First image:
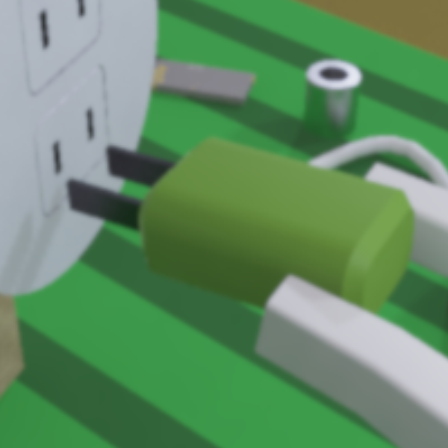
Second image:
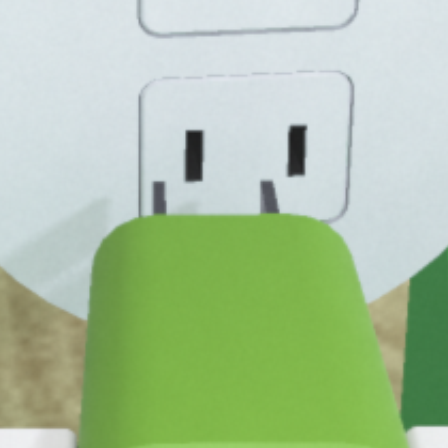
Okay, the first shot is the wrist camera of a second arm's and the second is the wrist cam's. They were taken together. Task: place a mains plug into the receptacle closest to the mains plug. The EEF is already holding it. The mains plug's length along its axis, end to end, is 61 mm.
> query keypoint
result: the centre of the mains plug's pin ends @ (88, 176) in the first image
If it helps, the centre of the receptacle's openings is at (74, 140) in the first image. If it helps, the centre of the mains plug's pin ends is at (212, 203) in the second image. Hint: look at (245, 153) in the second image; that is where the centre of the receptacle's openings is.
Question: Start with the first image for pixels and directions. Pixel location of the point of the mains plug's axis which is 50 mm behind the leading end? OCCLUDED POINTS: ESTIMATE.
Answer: (330, 248)
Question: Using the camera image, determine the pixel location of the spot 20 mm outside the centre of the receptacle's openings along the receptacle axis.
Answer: (169, 165)
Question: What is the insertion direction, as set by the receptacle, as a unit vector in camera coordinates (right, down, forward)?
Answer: [-0.93, -0.26, 0.26]
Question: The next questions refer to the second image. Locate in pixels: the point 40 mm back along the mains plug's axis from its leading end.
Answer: (233, 406)
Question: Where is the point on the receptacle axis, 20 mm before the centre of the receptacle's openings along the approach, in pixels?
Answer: (278, 240)
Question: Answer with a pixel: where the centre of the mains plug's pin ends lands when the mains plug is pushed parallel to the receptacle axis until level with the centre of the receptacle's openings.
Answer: (205, 180)
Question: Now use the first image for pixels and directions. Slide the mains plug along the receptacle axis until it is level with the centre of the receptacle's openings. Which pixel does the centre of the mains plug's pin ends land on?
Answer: (62, 168)
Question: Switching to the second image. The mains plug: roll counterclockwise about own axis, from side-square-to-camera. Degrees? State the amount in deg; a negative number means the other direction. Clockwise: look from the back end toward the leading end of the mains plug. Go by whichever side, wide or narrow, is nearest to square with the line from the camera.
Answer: -6
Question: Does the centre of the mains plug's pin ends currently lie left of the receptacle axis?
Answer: yes
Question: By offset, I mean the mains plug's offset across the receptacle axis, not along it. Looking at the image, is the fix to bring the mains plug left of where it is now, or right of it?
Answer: The fix is to bring it right.
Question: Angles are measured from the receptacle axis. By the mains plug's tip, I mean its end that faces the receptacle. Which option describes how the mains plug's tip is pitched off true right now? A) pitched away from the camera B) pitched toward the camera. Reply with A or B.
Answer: A
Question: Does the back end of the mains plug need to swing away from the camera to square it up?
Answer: Yes
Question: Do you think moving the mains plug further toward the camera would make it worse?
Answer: No
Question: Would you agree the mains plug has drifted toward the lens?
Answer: No
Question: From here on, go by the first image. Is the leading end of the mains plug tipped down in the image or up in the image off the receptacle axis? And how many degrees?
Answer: up, 1°
